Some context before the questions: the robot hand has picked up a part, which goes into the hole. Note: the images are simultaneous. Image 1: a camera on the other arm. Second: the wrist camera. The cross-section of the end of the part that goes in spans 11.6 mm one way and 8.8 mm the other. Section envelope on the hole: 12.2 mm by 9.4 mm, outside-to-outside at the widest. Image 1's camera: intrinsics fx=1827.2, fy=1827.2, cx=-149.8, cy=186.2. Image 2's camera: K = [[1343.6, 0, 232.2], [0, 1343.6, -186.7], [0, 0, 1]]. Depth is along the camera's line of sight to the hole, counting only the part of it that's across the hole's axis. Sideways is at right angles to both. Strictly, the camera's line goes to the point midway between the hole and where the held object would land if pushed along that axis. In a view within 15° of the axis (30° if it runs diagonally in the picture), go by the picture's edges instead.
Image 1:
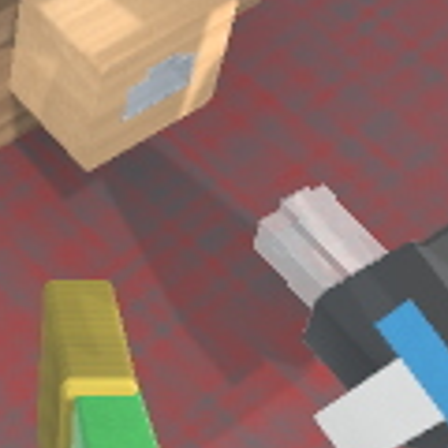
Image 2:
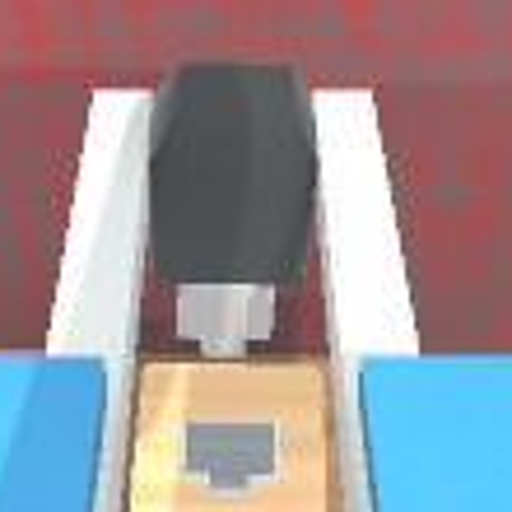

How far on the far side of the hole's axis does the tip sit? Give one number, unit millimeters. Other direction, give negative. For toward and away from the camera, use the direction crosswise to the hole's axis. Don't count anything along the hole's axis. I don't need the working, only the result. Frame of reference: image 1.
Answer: 1
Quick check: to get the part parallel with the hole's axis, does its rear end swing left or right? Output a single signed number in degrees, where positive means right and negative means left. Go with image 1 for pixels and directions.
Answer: 2
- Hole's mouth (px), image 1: [159, 86]
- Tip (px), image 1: [287, 214]
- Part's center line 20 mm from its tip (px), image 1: [380, 314]
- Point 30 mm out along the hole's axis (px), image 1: [293, 221]
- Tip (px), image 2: [223, 317]
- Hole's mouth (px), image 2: [230, 448]
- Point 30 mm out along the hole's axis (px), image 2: [230, 316]
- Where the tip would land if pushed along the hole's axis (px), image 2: [224, 439]
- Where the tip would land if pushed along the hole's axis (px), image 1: [162, 89]
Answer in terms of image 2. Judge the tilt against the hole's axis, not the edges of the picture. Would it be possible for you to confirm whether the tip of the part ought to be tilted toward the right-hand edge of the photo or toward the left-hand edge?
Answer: It ought to be tilted toward the right-hand edge.
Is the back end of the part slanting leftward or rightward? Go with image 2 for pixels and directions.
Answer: It slants rightward.
